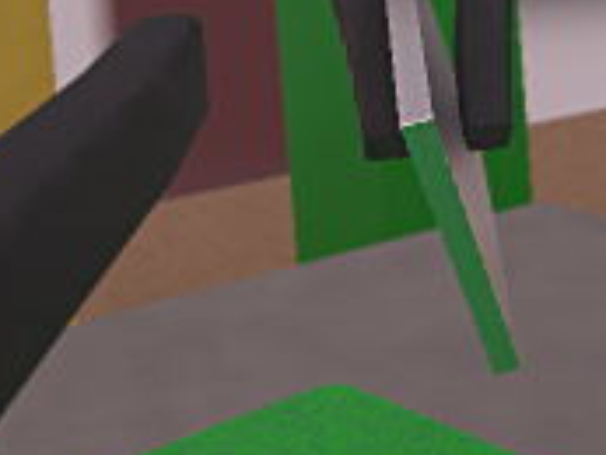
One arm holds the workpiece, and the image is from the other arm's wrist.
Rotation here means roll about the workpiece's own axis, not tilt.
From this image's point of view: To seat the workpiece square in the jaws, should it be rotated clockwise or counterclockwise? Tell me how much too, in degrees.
Clockwise, 13°
